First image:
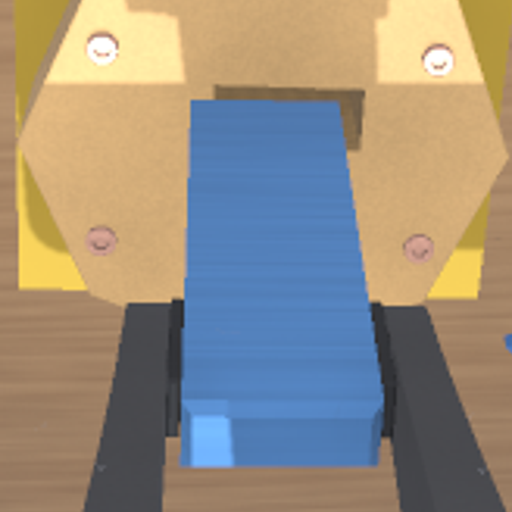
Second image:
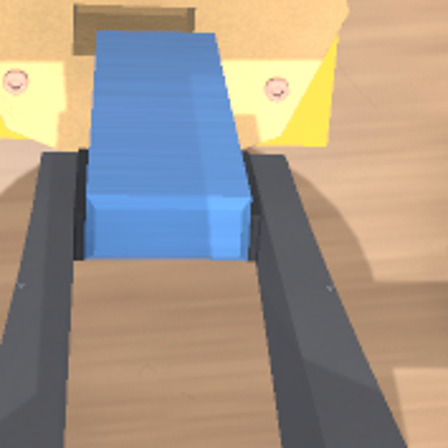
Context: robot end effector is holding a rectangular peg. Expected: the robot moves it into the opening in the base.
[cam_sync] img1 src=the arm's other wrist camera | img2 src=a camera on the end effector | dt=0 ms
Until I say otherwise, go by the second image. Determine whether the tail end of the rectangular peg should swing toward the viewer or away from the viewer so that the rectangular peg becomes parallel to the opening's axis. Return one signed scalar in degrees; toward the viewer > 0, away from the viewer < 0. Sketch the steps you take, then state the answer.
If it were straight, the rectangular peg would be seen about 23° from end-on
It's seen about 20° from end-on
Its tail end leans 23 - 20 = 3° toward the viewer, so its leading end points away from the viewer
=> -3
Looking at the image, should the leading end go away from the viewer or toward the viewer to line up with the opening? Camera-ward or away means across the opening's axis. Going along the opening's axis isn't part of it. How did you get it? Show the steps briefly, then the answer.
The second image: leading end at (155, 53), opening at (133, 31)
The first image: leading end at (263, 123), opening at (287, 118)
Let g be the gap along the axis, d the offset away from the second image's camera, and s the offset to the right in the second image
s ≈ 3.6 mm
In the second image it looks 3.9 mm out along the axis: 0.38 g + 0.93 d - 0.02 s = 3.9
In the first image it looks 0.4 mm out along the axis: 0.44 g - 0.9 d - 0.05 s = 0.4
Solving: g = 5.5 mm, d = 2.0 mm
=> Toward
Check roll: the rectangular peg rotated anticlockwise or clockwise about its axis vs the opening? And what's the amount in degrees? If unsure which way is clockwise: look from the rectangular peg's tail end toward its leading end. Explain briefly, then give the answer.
Across its leading end, its midline runs from (103, 52) to (206, 54)
Matched to the opening, that would run from (103, 51) to (206, 54)
So it's rolled about 1° anticlockwise
=> 1 degree anticlockwise
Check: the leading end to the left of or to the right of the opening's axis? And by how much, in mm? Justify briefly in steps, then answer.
Leading end at (155, 53), opening at (133, 31)
Gap along the axis ≈ 5.5 mm
Pushed straight in, it lands at (154, 41)
Its miss has a component of 20.1 px to the right
Scale that way ≈ 5.53 px/mm
Offset = 20.1 / 5.53 = 3.6 mm
=> 3.6 mm right
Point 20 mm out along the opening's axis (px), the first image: (294, 183)
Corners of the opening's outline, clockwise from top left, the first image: (213, 84), (365, 89), (360, 151), (211, 146)
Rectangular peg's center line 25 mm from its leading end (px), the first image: (269, 220)
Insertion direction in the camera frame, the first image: [-0.05, -0.40, 0.92]
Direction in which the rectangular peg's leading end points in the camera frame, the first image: [-0.06, -0.45, 0.89]
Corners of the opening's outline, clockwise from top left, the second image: (73, 4), (195, 8), (192, 59), (72, 55)
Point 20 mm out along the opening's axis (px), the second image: (134, 77)
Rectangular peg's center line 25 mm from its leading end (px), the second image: (159, 106)
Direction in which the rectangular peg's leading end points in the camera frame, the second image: [-0.05, -0.26, 0.97]
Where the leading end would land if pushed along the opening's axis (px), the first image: (262, 107)
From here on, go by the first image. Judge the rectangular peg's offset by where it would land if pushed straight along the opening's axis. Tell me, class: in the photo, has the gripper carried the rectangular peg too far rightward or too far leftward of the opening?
It has carried it too far leftward.
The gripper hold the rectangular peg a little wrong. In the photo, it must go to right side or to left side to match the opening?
Right side
